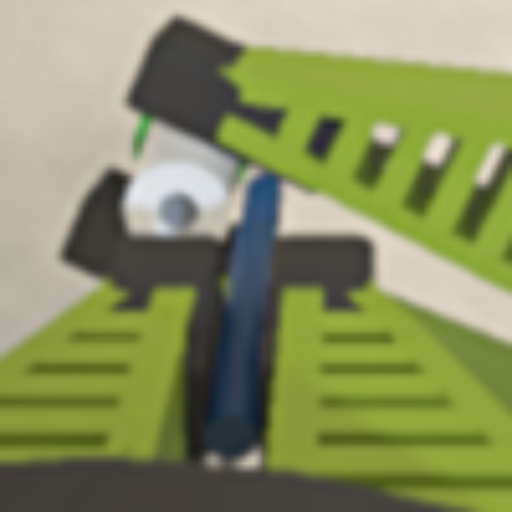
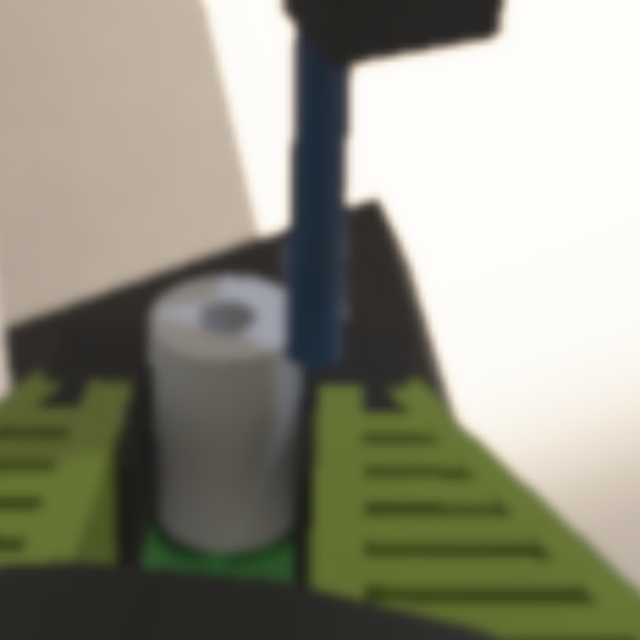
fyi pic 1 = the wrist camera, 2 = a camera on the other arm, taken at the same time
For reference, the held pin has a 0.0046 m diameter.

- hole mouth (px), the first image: [178, 211]
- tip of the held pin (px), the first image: [263, 191]
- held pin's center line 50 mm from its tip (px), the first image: [235, 409]
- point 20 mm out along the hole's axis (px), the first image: [160, 289]
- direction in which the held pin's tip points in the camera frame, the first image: [-0.03, -0.32, 0.95]
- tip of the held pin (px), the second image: [312, 352]
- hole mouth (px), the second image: [226, 317]
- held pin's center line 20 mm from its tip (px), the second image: [320, 121]
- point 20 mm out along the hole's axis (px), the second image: [222, 97]
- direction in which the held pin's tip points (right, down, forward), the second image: [-0.05, 0.87, 0.49]
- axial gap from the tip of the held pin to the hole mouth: 2 mm
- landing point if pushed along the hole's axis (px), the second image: [311, 374]
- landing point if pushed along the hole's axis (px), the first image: [264, 184]
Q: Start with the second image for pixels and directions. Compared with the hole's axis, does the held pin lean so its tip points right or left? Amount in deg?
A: left, 1 degree
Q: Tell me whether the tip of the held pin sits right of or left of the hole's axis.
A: right
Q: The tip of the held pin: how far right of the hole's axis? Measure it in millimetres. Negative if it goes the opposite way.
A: 7
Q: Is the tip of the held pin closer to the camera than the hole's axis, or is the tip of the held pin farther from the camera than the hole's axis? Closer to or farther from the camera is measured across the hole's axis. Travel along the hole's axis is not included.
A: closer
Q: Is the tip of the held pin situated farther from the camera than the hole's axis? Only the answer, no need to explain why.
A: no
